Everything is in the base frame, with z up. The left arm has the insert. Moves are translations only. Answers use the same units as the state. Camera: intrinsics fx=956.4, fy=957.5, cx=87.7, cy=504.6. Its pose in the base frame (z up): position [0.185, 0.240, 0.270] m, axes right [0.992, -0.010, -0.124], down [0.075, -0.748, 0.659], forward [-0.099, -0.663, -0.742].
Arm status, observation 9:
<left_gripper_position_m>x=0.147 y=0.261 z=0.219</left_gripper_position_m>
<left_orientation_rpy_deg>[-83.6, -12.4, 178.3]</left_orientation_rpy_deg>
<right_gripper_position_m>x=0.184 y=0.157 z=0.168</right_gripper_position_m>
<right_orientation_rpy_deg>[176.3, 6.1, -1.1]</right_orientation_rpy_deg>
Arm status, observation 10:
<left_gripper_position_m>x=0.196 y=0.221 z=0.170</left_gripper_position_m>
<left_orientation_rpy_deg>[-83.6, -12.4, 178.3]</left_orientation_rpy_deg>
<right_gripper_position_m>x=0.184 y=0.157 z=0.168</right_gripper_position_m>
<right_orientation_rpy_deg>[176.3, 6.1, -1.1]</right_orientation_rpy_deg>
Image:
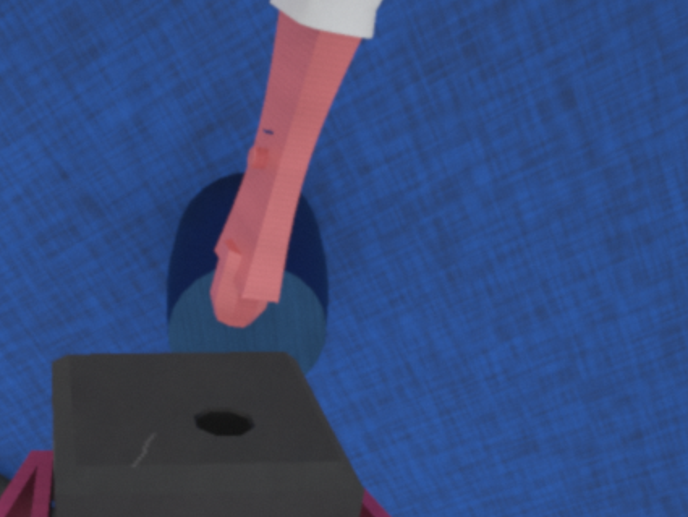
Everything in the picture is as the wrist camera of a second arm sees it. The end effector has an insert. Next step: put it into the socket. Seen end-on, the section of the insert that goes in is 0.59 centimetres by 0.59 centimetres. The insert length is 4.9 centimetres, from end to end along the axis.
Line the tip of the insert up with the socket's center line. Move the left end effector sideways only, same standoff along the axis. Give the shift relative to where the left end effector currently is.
x=0.000 y=0.000 z=0.002
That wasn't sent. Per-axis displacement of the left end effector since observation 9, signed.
x=0.049 y=-0.040 z=-0.049
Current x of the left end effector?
0.196 m
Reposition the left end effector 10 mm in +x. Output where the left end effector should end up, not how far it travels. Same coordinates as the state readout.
x=0.206 y=0.221 z=0.170
